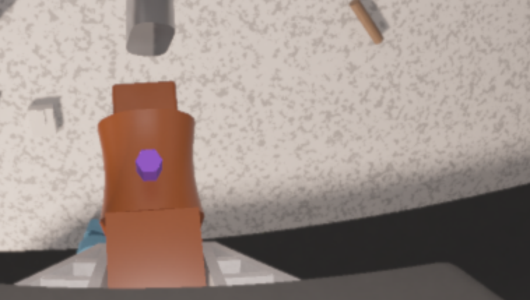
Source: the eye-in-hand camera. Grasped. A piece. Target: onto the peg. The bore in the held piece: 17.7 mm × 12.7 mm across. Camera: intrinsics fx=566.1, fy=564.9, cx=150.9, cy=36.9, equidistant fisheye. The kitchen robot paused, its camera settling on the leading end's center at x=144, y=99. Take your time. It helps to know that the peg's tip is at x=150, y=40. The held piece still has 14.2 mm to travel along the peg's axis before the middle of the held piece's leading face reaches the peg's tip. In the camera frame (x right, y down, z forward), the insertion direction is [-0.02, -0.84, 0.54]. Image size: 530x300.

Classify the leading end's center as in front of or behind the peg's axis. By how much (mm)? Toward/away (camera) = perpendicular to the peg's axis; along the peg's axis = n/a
behind, 5.8 mm

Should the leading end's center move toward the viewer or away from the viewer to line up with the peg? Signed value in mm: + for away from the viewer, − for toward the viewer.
-5.8

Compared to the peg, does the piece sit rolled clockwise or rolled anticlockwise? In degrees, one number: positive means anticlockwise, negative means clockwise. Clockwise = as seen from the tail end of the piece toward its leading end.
12.2

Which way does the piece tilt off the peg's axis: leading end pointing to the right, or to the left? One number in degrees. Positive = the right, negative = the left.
-2.6

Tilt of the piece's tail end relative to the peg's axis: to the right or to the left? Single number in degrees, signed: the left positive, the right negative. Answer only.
-2.6
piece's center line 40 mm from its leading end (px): x=154, y=255
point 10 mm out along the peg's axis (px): x=150, y=74
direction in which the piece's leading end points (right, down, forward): [-0.06, -0.85, 0.52]
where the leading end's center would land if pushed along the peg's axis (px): x=143, y=52
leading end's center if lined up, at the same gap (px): x=151, y=89
